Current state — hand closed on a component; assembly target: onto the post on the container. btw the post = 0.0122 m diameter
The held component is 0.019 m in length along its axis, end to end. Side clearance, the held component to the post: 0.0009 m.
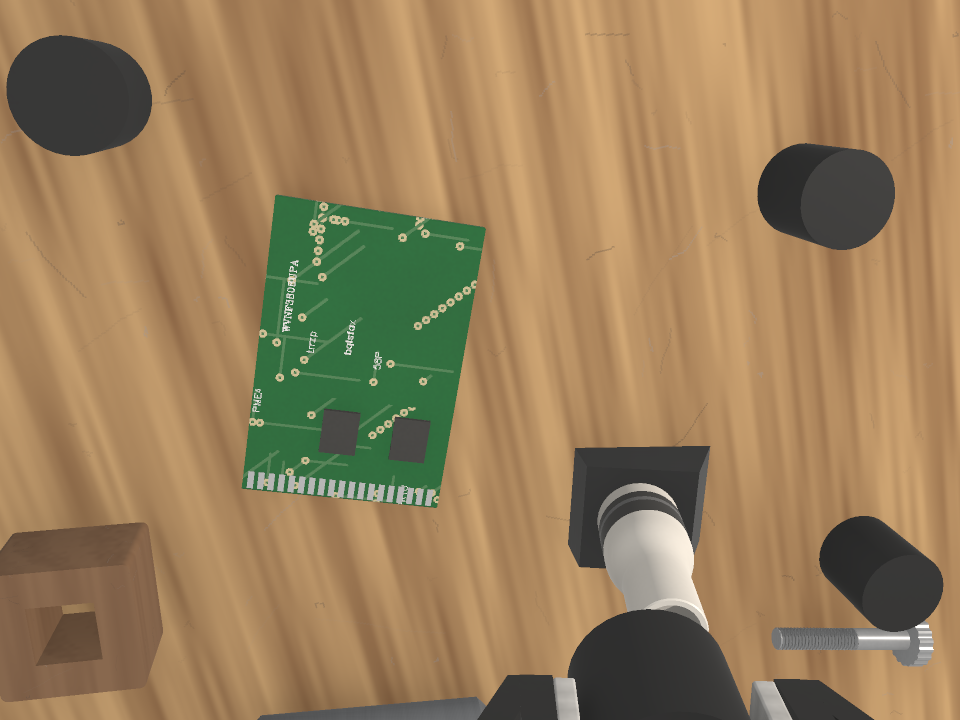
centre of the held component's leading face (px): (646, 679)
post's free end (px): (670, 632)
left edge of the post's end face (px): (633, 641)
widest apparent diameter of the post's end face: 76 px
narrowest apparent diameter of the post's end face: 66 px
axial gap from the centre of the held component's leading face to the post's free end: 40.0 mm
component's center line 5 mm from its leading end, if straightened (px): (653, 707)
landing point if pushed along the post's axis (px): (611, 522)
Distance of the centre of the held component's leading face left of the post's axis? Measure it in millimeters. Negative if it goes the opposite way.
+4.7
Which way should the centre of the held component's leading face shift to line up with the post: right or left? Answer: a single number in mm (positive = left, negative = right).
-4.7
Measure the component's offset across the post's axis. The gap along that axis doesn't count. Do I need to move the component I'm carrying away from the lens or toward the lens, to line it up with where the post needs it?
I need to move it away from the lens.
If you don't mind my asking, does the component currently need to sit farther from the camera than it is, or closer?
farther
